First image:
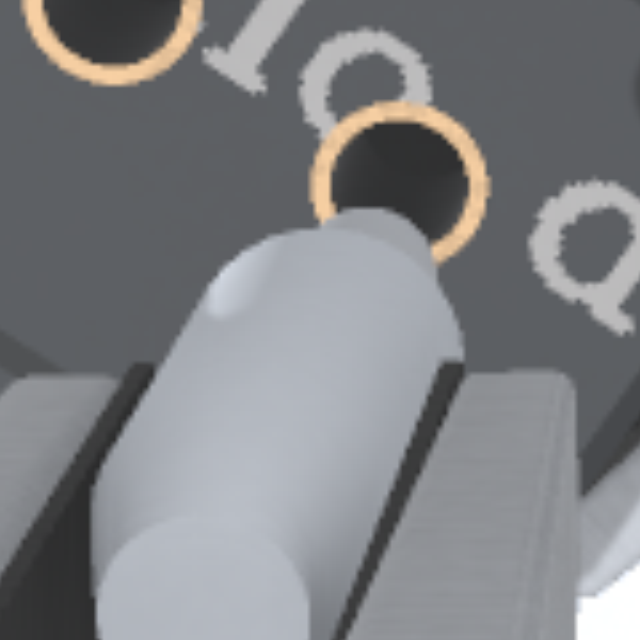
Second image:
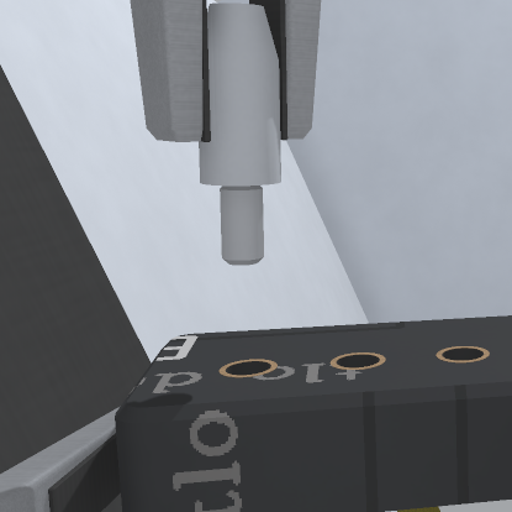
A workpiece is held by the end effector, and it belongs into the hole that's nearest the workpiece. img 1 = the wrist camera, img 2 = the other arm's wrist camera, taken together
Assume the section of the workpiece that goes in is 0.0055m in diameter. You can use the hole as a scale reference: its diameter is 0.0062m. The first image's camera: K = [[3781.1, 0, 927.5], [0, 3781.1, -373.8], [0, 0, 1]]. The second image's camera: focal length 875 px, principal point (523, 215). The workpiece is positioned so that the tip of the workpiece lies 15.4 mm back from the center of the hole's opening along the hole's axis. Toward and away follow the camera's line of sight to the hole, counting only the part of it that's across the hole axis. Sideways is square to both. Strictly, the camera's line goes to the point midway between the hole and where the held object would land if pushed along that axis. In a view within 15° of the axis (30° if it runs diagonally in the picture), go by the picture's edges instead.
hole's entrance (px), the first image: (399, 186)
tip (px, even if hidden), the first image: (371, 266)
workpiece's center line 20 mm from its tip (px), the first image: (283, 450)
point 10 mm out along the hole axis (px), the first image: (371, 259)
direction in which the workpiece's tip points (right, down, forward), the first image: [0.01, -0.16, 0.99]
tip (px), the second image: (243, 262)
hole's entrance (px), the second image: (248, 368)
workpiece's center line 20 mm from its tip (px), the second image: (239, 114)
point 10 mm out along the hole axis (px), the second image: (244, 298)
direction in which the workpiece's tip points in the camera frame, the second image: [-0.02, 0.99, 0.13]
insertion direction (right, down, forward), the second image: [0.01, 0.99, 0.15]
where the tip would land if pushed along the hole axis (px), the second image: (249, 371)
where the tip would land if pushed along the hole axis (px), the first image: (414, 152)
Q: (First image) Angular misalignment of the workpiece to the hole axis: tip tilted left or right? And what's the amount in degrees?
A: 2° right
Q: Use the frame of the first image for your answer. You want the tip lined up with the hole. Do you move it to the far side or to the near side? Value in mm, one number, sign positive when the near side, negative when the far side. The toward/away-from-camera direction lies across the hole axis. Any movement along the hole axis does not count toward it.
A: -2
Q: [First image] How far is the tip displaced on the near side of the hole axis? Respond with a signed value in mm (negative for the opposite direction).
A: 2
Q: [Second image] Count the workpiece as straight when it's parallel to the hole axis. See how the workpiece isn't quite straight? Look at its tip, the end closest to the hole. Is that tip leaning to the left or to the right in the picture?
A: Left
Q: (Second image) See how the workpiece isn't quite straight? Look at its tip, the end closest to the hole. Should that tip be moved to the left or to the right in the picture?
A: Right
